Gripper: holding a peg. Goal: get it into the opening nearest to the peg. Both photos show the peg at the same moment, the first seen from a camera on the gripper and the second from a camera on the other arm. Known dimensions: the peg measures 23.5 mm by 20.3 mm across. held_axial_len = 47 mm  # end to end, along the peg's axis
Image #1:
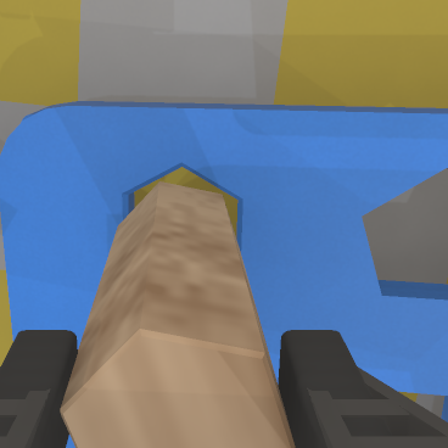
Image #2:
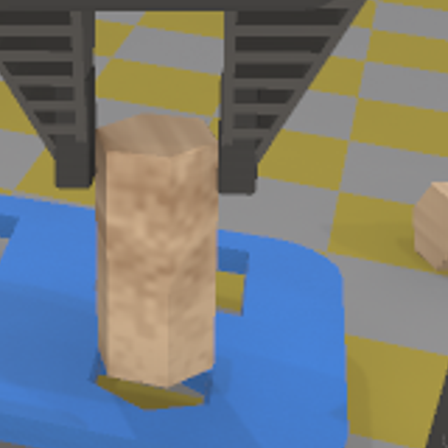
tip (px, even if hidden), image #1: (179, 237)
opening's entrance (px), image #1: (181, 229)
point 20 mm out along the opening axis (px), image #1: (165, 279)
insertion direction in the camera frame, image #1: [0.13, -0.25, 0.96]
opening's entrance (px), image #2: (152, 374)
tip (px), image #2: (154, 358)
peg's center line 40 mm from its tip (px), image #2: (155, 171)
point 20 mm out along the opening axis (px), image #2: (166, 286)
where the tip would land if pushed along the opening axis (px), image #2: (151, 374)
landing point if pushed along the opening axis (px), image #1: (181, 229)

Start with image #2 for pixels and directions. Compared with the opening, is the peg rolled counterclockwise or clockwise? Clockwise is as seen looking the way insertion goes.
counterclockwise

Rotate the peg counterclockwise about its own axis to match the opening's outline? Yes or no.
no

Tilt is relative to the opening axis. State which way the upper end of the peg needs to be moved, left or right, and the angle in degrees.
Right, 7.6 degrees

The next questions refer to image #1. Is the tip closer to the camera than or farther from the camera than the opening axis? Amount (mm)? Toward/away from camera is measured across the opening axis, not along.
0 mm
